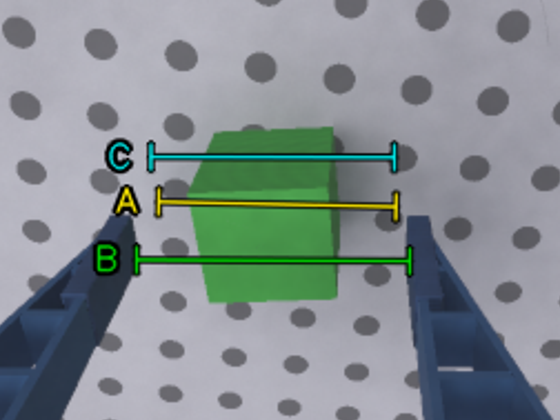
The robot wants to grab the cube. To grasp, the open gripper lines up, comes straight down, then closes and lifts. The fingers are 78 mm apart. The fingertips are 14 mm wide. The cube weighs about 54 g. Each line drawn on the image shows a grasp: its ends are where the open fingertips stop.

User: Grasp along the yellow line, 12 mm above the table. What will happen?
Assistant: It's held firmly, and lifts cleanly.
